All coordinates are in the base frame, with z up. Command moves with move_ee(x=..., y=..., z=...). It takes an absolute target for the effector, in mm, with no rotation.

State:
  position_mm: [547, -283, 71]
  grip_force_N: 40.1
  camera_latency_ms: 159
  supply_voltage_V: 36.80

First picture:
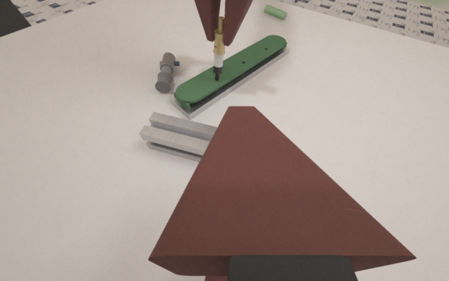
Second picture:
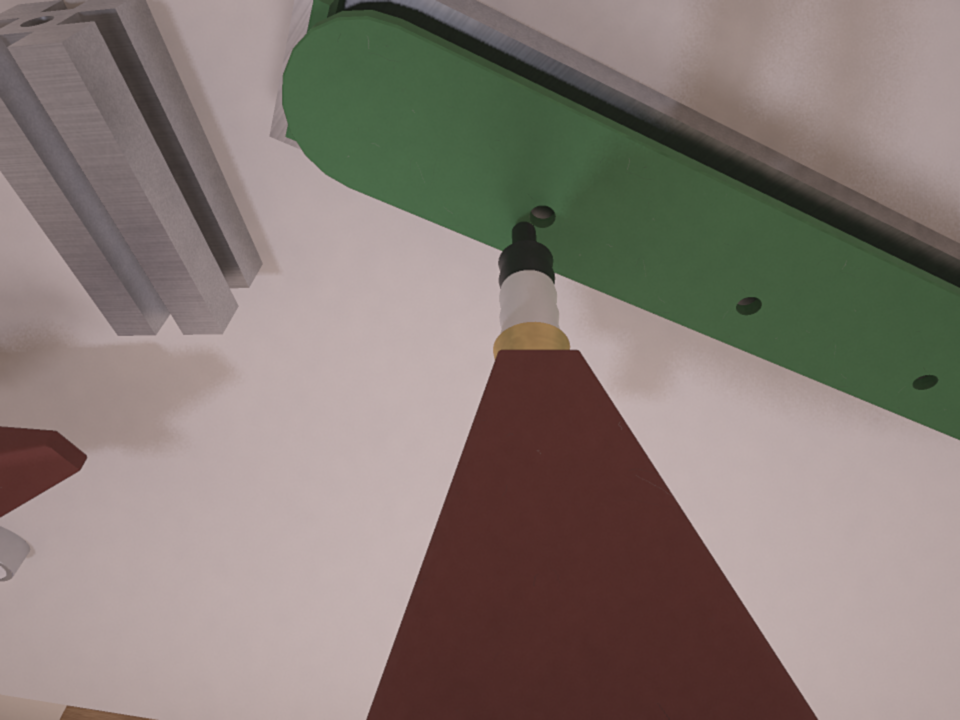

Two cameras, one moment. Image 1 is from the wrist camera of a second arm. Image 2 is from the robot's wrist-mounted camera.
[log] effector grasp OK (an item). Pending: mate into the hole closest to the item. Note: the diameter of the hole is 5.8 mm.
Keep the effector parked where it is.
move_ee(x=547, y=-283, z=71)
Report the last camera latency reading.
159 ms
